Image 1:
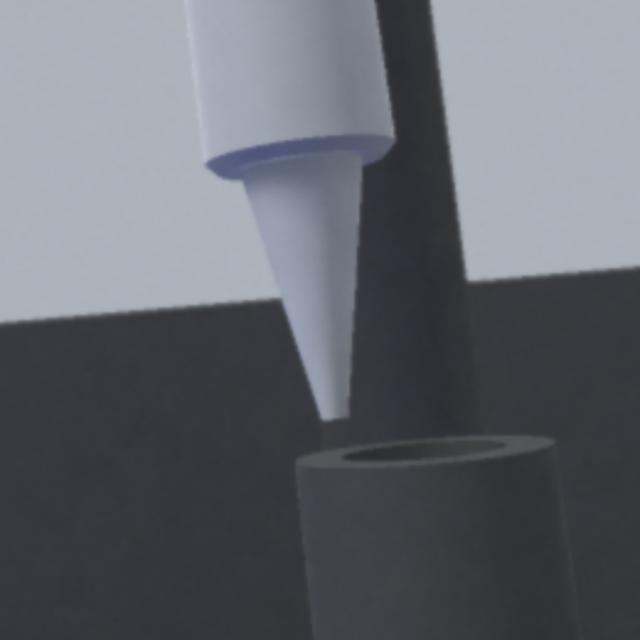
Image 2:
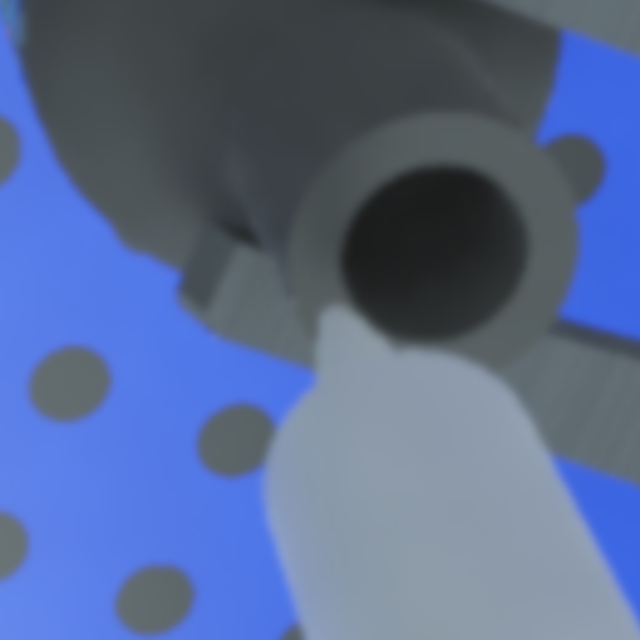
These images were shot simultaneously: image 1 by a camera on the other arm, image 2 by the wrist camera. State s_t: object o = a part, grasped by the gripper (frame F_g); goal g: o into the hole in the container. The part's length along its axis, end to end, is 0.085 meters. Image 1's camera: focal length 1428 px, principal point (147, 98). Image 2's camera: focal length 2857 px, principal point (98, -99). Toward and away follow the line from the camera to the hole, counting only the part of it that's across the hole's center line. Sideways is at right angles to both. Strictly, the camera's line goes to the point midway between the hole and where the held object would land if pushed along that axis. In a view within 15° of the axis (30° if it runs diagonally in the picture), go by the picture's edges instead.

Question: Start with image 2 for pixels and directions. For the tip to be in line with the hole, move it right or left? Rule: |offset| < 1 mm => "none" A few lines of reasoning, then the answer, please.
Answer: Tip at (335, 320), hole at (434, 254)
Gap along the axis ≈ 2.6 mm
Pushed straight in, it lands at (326, 303)
Its miss has a component of 118.2 px left
Scale that way ≈ 16.09 px/mm
Offset = 118.2 / 16.09 = 7.3 mm
Answer: Right
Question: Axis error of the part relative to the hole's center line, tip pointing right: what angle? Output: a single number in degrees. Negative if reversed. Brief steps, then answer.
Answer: Tip at (335, 320)
30 mm back along its center line: (437, 564)
If it were straight, that would be at (462, 562)
The difference has a component of 21.7 px left
At about 19.5 px/mm, that's 21.7 / 19.5 = 1.1 mm
Its back end leans asin(1.1 / 30) = 2° that way, so its tip points right
Answer: 2
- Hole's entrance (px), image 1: (422, 450)
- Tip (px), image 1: (335, 418)
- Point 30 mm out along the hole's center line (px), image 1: (374, 49)
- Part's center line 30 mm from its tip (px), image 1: (283, 40)
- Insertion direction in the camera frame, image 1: [0.09, 0.98, -0.16]
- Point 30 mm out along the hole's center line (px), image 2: (578, 479)
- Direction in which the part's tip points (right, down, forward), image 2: [-0.10, -0.28, 0.96]
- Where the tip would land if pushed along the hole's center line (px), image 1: (338, 452)
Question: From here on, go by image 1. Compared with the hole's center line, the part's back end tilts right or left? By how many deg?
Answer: Left, 1°
